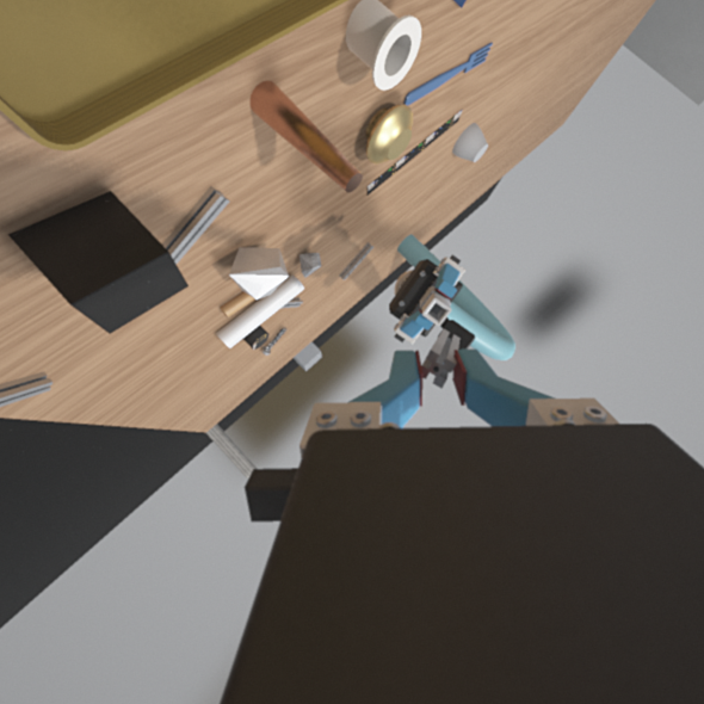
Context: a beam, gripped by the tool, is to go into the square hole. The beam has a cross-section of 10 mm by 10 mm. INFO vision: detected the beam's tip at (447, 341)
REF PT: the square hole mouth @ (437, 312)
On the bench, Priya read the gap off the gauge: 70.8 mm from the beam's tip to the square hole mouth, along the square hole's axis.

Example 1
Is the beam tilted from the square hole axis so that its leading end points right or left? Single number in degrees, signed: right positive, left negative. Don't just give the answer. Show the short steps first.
Leading end at (447, 341)
50 mm back along its center line: (440, 358)
If it were straight, that would be at (458, 381)
The difference has a component of 18.4 px left
At about 2.5 px/mm, that's 18.4 / 2.5 = 7.4 mm
Its back end leans asin(7.4 / 50) = 9° that way, so its leading end points right
Final answer: 9

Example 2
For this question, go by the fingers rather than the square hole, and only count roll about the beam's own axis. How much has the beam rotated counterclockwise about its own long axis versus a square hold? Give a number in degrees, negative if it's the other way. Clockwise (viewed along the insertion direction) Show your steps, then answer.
Across its leading end, its midline runs from (439, 336) to (455, 345)
Square in the fingers, that would run from (437, 341) to (456, 341)
So it's rolled about 29° clockwise
Final answer: -29

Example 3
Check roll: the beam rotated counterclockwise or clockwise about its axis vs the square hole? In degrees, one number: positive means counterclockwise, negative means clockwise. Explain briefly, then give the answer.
Across its leading end, its midline runs from (439, 336) to (455, 345)
Matched to the square hole, that would run from (439, 335) to (454, 347)
So it's rolled about 8° counterclockwise
Final answer: 8

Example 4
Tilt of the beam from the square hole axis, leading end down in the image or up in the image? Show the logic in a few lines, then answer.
Leading end at (447, 341)
50 mm back along its center line: (440, 358)
If it were straight, that would be at (458, 381)
The difference has a component of 21.0 px up in the image
At about 2.31 px/mm, that's 21.0 / 2.31 = 9.1 mm
Its back end leans asin(9.1 / 50) = 10° that way, so its leading end points down in the image
Final answer: Down

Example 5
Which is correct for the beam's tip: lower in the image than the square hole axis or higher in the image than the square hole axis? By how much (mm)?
Higher, 1.3 mm
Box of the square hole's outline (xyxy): [427, 302, 447, 321]
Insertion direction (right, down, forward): [0.05, -0.26, 0.96]
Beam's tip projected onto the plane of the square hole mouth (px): (438, 310)
